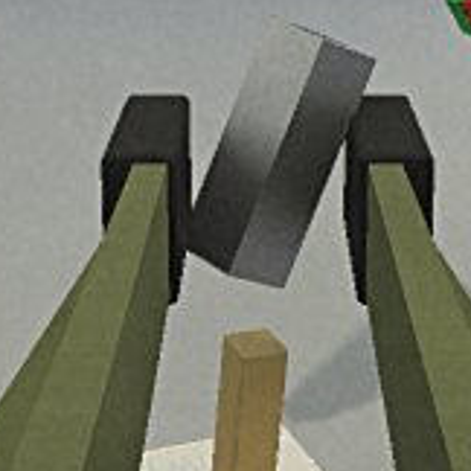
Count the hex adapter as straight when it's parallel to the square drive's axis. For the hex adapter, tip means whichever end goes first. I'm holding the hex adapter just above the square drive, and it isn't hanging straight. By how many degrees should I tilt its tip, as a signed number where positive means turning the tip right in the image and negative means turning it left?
17°
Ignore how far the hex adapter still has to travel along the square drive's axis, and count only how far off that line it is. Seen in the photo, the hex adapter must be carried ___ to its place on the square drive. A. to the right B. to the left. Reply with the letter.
A
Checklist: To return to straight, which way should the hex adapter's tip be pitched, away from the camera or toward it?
The tip should be pitched 8° away from the camera.
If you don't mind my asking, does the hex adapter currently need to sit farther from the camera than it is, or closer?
farther
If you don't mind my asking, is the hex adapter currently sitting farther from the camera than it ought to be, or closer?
closer
